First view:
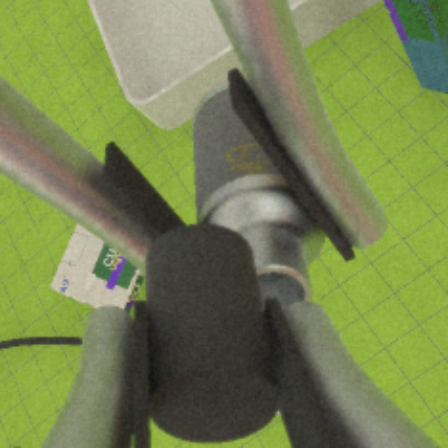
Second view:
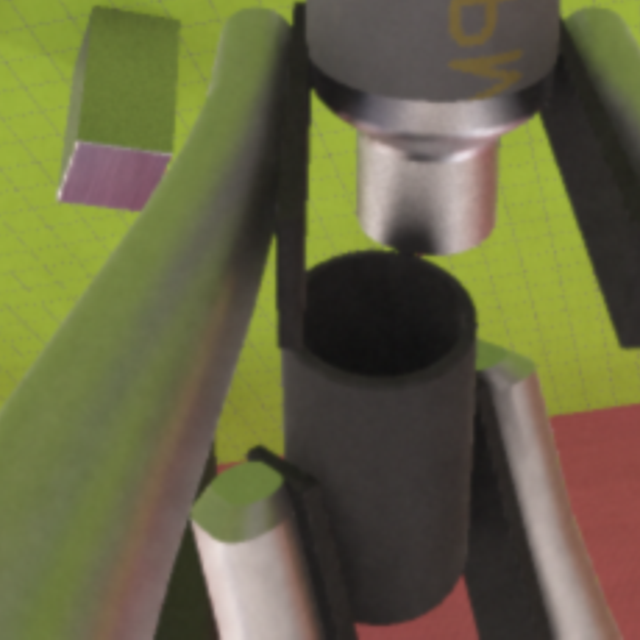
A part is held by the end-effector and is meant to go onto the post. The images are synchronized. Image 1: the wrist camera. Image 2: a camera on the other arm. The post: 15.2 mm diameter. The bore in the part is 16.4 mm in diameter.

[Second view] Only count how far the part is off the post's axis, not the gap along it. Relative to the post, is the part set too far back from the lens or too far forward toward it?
Too far forward toward the lens, 15.4 mm.

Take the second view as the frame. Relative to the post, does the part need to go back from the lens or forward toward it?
Back from the lens, 15.4 mm.

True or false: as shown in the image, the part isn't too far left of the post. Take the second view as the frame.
False

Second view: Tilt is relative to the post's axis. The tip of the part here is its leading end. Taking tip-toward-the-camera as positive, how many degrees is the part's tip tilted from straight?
4 degrees

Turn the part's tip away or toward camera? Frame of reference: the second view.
away

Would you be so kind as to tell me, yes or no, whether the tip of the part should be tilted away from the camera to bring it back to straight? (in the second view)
Yes
